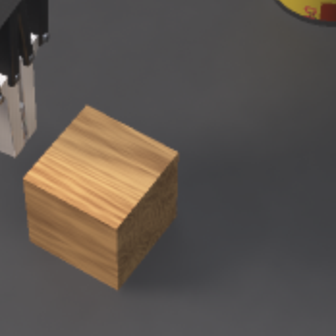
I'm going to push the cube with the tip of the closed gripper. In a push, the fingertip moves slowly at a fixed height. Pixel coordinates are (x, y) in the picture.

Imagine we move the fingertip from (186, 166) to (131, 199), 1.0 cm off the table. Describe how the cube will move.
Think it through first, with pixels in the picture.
In the picture, it goes mostly left.
The center of mass is at (102, 197). Projected to the push's height, it's at (103, 218).
The push's line passes through the center of mass.
Pushing left, through the center of mass, slides it with almost no turn.
Answer: It slides along with almost no turn.
